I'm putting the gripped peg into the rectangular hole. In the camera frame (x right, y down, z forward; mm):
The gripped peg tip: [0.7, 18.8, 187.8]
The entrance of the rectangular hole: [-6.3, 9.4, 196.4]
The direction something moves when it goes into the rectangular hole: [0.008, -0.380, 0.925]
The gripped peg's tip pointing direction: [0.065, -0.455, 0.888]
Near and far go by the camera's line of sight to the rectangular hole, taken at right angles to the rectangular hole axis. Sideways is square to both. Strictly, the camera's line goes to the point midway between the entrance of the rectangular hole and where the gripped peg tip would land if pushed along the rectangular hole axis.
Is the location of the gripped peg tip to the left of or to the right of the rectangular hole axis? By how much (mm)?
right, 7.3 mm
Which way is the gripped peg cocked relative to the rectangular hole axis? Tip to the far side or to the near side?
near side
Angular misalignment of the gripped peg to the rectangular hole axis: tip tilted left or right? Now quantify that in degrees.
right, 3.1°
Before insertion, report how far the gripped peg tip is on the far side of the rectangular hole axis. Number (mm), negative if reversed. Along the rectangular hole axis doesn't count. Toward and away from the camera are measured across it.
+5.1
